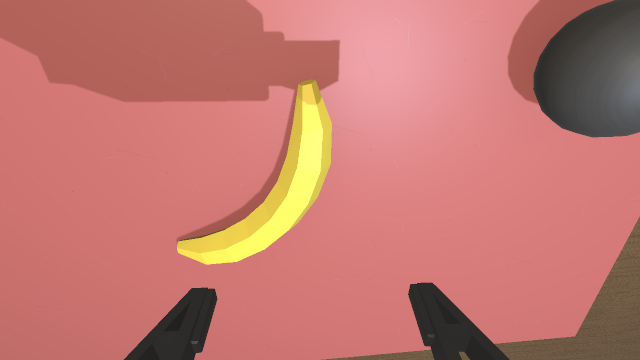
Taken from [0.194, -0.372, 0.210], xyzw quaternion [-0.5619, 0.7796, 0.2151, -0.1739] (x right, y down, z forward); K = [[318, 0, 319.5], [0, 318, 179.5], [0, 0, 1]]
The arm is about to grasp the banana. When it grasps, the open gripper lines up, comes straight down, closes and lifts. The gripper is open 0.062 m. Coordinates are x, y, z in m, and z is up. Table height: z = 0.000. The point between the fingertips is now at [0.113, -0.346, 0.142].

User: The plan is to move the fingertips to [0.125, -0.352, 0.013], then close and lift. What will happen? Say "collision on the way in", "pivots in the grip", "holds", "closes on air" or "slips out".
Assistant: slips out
